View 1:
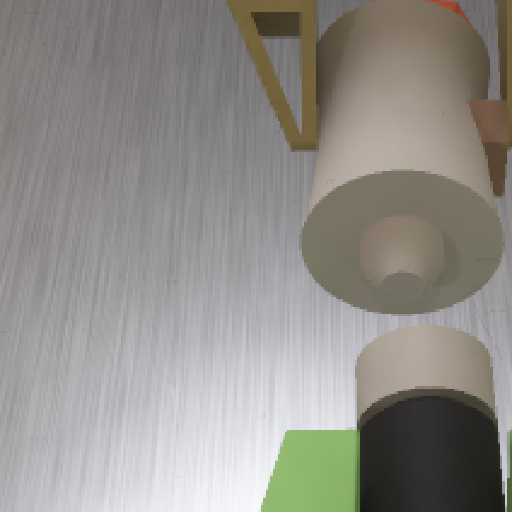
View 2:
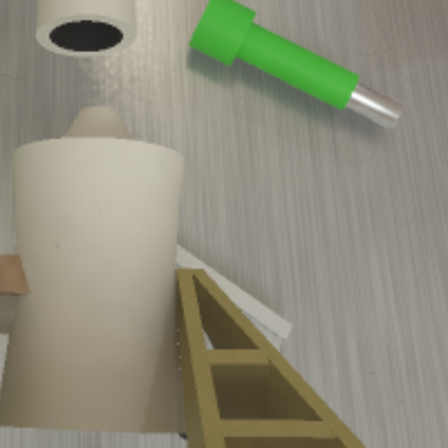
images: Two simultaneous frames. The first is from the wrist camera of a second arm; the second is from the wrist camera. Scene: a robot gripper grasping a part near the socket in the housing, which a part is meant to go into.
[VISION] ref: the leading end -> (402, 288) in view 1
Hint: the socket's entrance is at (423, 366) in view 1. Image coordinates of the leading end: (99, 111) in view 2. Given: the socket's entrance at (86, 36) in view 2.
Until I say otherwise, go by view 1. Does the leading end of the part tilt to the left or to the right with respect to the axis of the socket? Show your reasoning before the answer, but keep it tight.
Leading end at (402, 288)
30 mm back along its center line: (401, 93)
If it were straight, that would be at (392, 77)
The difference has a component of 7.7 px to the right
At about 8.99 px/mm, that's 7.7 / 8.99 = 0.9 mm
Its rear end leans asin(0.9 / 30) = 2° that way, so its leading end points to the left
Answer: left
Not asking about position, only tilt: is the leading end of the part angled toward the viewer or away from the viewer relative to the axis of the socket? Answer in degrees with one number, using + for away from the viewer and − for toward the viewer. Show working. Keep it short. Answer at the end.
Leading end at (402, 288)
30 mm back along its center line: (401, 93)
If it were straight, that would be at (392, 77)
The difference has a component of 15.6 px away from the viewer
At about 6.59 px/mm, that's 15.6 / 6.59 = 2.4 mm
Its rear end leans asin(2.4 / 30) = 5° that way, so its leading end points toward the viewer
Answer: -5
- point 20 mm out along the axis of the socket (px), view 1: (414, 206)
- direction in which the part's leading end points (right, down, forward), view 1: [-0.01, 0.69, -0.73]
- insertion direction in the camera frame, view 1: [0.02, 0.74, -0.67]
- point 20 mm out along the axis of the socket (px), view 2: (86, 195)
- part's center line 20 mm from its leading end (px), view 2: (94, 287)
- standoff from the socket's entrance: 9.7 mm
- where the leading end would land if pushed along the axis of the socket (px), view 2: (98, 38)
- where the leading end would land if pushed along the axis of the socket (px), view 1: (406, 369)
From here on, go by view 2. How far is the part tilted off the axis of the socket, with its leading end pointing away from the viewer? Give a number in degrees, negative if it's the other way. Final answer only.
-4
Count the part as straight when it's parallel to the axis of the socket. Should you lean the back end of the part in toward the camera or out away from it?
toward
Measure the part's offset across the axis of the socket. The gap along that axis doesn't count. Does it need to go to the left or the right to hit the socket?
left
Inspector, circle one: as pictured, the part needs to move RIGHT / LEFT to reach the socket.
Left
